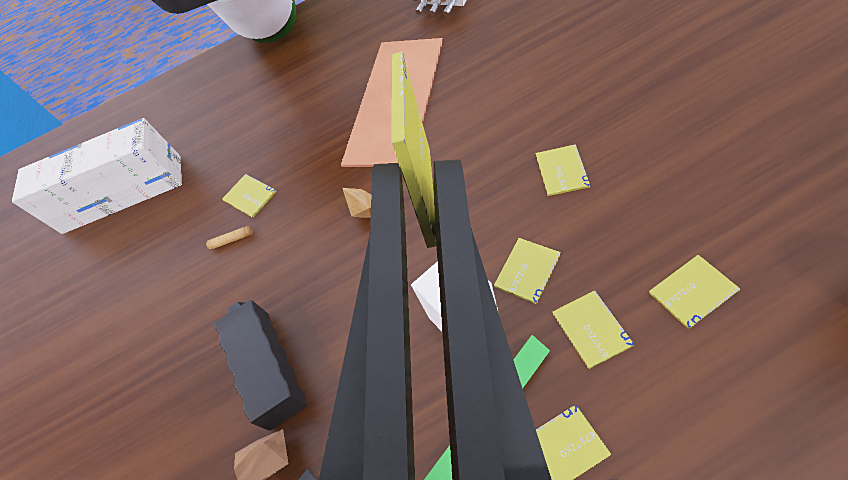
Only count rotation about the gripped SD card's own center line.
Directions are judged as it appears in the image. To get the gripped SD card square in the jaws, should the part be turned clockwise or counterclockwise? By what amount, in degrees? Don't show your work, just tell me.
12° clockwise

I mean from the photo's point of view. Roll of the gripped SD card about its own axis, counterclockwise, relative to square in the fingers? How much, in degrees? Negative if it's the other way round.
12

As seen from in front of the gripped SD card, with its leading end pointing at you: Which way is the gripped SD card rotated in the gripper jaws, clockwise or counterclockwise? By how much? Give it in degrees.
12° clockwise

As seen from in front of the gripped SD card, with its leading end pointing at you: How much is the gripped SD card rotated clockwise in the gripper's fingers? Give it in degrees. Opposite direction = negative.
12
